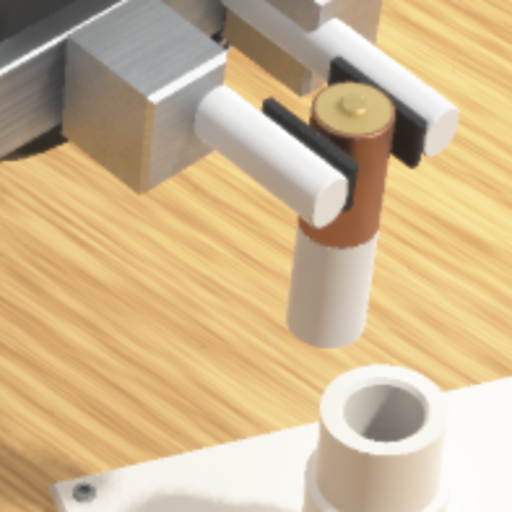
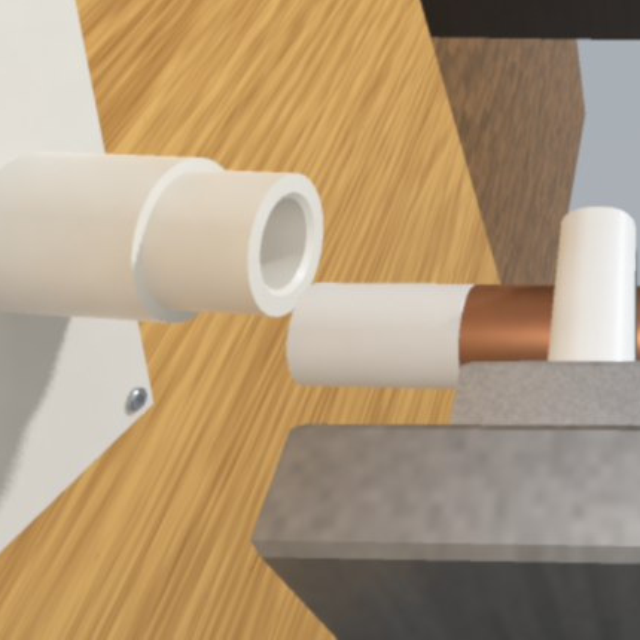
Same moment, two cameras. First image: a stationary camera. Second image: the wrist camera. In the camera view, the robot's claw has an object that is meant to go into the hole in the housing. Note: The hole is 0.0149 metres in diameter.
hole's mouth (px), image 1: (384, 409)
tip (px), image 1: (325, 322)
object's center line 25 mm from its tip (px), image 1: (338, 218)
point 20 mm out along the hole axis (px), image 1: (391, 328)
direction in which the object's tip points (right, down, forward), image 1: [-0.06, 0.65, 0.76]
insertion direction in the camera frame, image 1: [-0.02, 0.67, 0.75]
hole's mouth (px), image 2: (288, 243)
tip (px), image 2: (309, 333)
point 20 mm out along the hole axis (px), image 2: (405, 249)
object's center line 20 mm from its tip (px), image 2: (441, 335)
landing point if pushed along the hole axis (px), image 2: (243, 329)
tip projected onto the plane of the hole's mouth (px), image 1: (321, 364)
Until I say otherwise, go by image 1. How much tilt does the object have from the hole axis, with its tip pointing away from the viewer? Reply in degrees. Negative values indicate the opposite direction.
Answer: 1
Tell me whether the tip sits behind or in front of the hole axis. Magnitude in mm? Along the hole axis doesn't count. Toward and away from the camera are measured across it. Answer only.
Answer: 10.5 mm behind
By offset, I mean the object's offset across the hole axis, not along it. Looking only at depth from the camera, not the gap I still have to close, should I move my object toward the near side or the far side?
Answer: Toward the near side.
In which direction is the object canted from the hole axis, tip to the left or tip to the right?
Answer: left
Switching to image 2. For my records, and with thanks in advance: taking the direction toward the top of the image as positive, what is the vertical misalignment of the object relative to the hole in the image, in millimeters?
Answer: -13.2 mm
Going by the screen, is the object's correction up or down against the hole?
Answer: The correction is up on the screen.
